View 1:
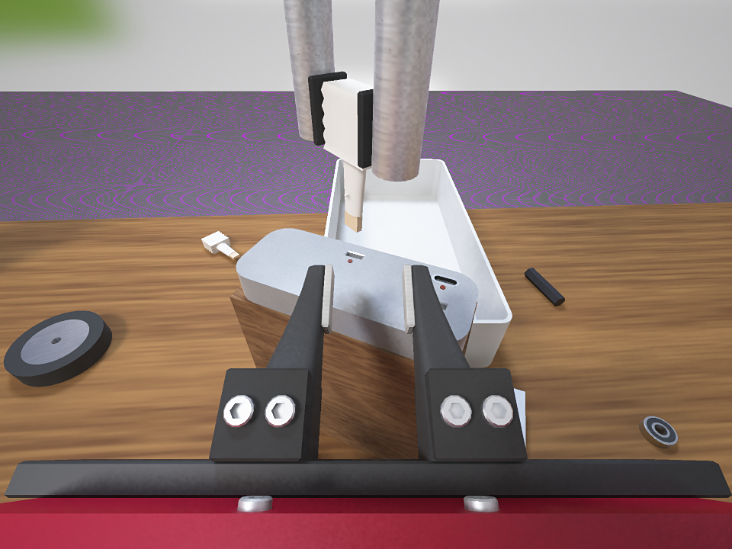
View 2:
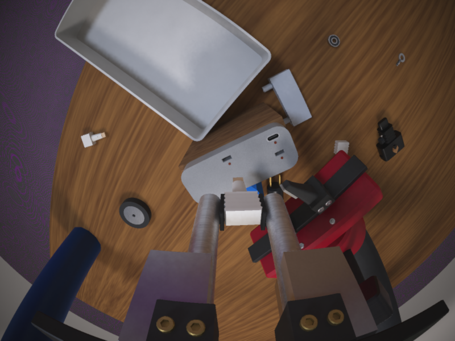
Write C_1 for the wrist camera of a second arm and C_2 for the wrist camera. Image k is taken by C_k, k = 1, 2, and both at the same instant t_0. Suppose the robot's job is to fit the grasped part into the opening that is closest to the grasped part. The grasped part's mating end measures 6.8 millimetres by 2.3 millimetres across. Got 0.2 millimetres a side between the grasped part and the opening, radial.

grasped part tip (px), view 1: [353, 227]
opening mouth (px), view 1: [354, 255]
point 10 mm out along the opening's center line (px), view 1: [354, 235]
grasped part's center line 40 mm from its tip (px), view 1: [356, 103]
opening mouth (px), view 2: [226, 158]
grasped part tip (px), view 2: [237, 178]
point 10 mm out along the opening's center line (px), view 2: [226, 164]
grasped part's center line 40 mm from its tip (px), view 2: [242, 213]
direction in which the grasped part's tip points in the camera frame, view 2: [-0.02, -0.41, 0.91]
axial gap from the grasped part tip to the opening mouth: 20.2 mm
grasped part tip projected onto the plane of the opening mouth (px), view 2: [237, 166]
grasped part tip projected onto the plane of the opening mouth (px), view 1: [354, 271]
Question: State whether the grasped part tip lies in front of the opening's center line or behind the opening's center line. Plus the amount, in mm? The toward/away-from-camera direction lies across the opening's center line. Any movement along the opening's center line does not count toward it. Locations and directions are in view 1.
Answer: in front, 10.1 mm
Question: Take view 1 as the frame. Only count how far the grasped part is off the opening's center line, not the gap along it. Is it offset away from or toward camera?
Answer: Toward
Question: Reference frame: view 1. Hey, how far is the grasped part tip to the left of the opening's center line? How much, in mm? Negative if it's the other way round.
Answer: +0.4
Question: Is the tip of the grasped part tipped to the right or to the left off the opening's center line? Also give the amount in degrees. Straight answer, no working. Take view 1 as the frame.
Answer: left, 2 degrees
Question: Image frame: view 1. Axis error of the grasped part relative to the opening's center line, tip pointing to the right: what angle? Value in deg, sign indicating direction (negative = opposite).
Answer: -2
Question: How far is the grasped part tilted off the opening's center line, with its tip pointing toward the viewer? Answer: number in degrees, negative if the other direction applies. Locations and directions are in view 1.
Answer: -1
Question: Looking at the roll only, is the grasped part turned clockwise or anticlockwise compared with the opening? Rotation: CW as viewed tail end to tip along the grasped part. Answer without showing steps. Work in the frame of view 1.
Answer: clockwise
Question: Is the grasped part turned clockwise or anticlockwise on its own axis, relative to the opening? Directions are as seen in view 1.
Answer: clockwise
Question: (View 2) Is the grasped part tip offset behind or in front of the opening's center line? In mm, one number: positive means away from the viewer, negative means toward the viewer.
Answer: +6.6
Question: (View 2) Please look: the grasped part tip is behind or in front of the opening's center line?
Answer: behind
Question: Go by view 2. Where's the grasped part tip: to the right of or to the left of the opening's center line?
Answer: right
